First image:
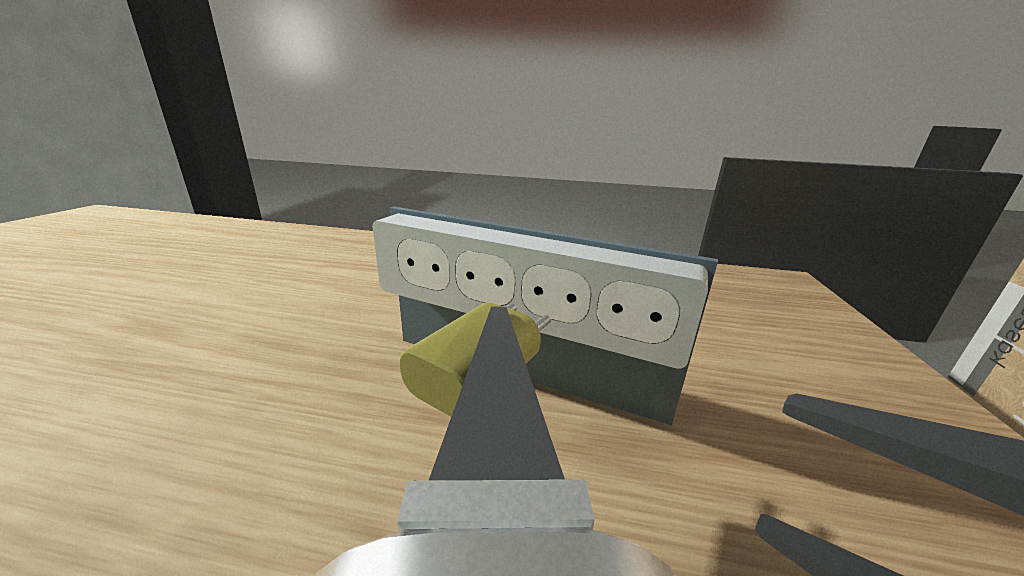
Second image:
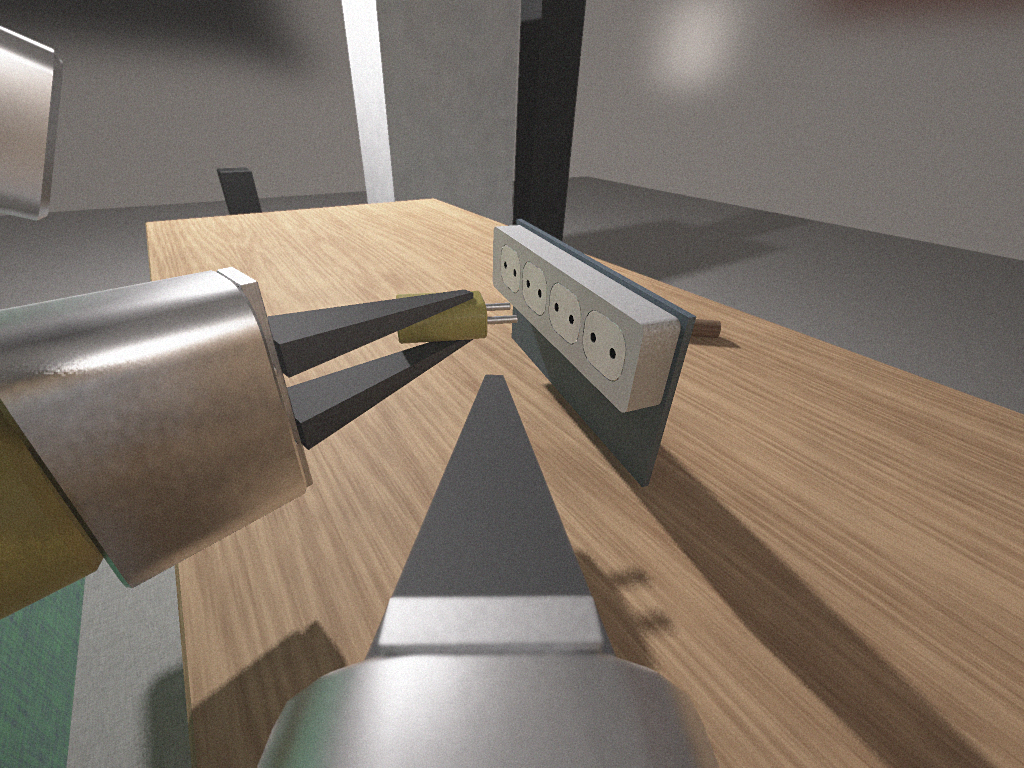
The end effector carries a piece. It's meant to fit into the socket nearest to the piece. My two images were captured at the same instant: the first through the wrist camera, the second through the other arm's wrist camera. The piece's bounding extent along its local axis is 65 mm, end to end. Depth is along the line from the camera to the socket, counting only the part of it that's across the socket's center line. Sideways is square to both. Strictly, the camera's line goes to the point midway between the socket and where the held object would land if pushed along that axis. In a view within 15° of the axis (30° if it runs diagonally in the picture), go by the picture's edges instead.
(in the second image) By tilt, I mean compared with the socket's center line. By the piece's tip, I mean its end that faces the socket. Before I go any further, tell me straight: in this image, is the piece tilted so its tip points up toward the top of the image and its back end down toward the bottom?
No

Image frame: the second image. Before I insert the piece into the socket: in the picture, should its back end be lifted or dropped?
Dropped

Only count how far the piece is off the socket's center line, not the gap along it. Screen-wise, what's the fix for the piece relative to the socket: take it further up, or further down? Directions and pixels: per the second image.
Take it further down on the screen.

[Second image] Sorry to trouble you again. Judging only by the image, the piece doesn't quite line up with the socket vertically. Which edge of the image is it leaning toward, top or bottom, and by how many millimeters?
Top, 4.3 mm

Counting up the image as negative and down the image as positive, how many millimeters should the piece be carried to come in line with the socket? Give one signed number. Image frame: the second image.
+4.3 mm

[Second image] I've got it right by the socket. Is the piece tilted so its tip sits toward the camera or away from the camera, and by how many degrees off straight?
Tip toward the camera, 9°

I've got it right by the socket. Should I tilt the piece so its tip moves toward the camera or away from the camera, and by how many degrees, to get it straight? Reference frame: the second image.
Tip away from the camera, 9°
